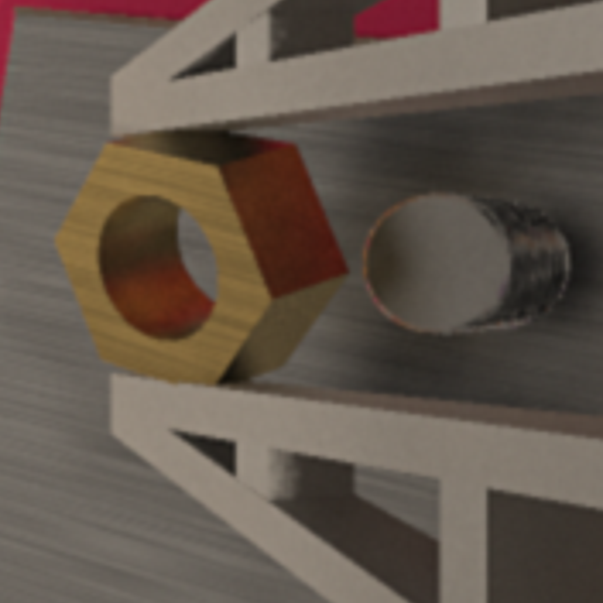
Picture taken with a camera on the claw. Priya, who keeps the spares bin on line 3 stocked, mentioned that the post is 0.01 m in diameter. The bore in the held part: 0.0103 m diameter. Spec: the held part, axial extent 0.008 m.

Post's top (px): (433,263)
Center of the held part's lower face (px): (236,242)
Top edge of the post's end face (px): (436,193)
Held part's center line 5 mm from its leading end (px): (189,257)
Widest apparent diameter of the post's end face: 148 px
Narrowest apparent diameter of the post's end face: 139 px
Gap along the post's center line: 5.2 mm
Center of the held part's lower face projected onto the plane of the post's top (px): (263,243)
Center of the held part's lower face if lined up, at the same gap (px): (410,263)
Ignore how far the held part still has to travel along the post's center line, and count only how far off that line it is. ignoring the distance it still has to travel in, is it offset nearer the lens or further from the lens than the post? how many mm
further from the lens, 11.8 mm
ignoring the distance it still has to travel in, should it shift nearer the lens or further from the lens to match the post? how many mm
nearer the lens, 11.8 mm
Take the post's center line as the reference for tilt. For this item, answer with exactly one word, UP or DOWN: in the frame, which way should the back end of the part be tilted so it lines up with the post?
UP
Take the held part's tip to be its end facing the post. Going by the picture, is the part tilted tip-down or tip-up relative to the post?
tip-up
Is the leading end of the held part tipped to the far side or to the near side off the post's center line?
Near side
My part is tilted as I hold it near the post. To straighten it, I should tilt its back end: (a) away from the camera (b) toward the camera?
b
